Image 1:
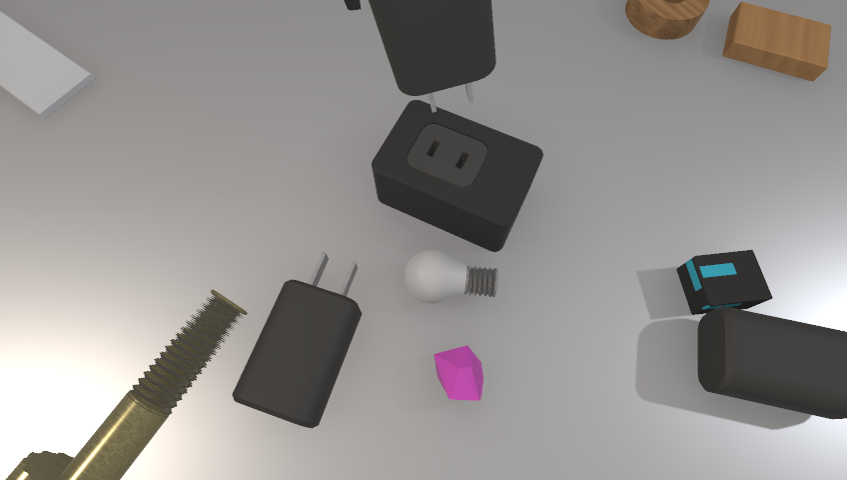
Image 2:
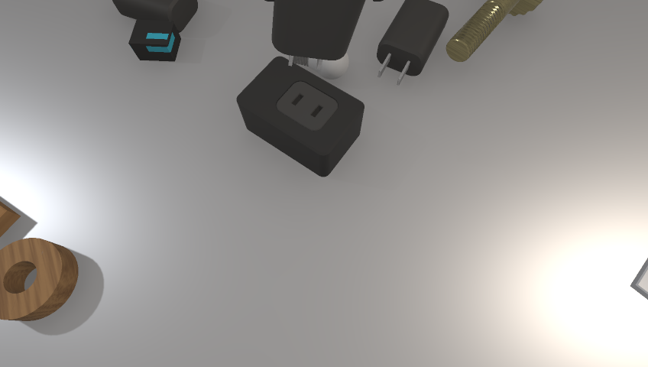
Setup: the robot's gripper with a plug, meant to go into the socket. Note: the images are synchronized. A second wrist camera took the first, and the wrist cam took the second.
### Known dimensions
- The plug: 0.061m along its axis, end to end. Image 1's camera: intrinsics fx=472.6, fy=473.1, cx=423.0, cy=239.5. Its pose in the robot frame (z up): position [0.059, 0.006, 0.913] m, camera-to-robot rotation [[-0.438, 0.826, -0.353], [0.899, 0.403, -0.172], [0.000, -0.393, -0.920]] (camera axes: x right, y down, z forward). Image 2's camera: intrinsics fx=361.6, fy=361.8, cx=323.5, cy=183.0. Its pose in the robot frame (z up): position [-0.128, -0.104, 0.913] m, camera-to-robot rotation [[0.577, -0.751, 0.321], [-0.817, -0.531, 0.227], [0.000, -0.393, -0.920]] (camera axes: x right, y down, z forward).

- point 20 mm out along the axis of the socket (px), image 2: (305, 80)
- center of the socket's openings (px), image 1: (447, 154)
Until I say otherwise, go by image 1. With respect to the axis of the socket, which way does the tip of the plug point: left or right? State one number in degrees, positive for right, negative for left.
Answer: 11.4
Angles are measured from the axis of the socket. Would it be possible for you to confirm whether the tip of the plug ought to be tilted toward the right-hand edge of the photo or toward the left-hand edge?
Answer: It ought to be tilted toward the left-hand edge.
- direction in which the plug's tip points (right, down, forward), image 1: [0.19, 0.43, 0.88]
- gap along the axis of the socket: 32.1 mm
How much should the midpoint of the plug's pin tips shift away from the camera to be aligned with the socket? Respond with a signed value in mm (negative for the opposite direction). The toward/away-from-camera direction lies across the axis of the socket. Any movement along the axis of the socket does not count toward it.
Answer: 0.2
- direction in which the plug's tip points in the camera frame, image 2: [-0.18, 0.31, 0.93]
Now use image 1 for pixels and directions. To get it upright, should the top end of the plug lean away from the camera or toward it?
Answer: toward
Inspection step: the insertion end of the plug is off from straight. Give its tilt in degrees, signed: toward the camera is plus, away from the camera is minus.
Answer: 1.8°
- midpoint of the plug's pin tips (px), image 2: (304, 62)
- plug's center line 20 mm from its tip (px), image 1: (442, 55)
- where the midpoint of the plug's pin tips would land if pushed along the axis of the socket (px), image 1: (447, 154)
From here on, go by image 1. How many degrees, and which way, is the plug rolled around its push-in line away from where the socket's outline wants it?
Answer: 35.2° counterclockwise.
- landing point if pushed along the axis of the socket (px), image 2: (307, 104)
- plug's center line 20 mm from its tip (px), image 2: (311, 30)
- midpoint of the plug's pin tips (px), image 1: (451, 101)
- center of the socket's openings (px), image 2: (307, 104)
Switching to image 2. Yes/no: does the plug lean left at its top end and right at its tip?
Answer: no
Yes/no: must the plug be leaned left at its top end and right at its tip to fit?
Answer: yes
